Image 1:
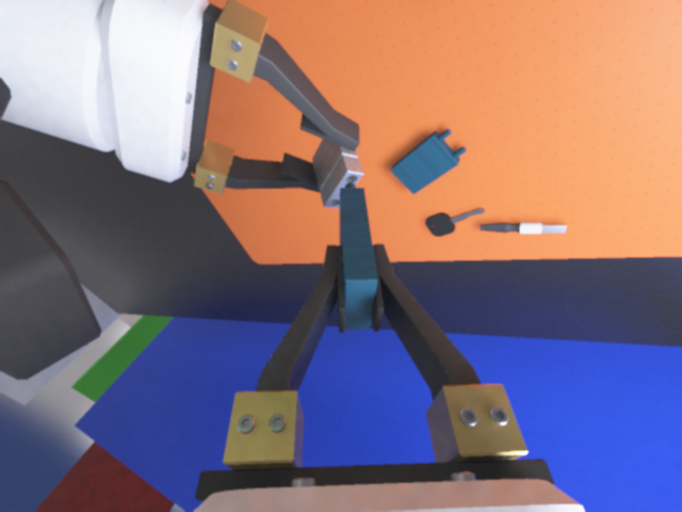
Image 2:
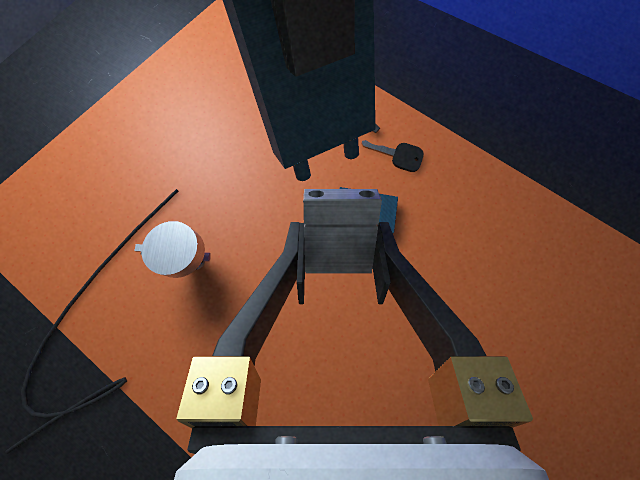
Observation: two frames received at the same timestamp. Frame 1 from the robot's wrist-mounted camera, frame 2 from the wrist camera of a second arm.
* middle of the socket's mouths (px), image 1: (342, 191)
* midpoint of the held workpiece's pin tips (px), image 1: (349, 202)
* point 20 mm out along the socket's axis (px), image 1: (351, 221)
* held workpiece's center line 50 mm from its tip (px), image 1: (356, 279)
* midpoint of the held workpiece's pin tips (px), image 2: (328, 166)
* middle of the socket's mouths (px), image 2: (341, 193)
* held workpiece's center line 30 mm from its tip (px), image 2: (314, 84)
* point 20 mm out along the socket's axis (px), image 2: (344, 143)
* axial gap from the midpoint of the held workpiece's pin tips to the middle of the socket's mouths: 12.2 mm
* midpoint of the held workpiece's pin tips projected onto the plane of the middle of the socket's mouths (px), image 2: (327, 196)
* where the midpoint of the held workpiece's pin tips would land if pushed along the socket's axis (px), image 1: (344, 184)
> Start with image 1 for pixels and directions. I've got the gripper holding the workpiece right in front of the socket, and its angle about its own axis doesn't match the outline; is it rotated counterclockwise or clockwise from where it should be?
It's rotated 24.5° counterclockwise from where it should be.
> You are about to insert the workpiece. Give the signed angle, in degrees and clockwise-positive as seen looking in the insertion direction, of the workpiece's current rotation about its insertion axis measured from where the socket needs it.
-24.5°
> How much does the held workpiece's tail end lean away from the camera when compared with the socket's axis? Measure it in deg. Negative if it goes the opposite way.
-17.8
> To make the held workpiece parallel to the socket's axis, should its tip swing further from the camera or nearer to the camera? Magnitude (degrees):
nearer, 17.8°
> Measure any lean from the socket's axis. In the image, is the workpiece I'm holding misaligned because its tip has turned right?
Yes
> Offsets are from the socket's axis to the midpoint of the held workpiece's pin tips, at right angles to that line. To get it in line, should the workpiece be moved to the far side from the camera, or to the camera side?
To the far side from the camera, 5.8 mm.
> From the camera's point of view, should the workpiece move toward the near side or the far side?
Toward the far side.
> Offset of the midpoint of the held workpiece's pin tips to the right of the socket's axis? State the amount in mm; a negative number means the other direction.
1.8
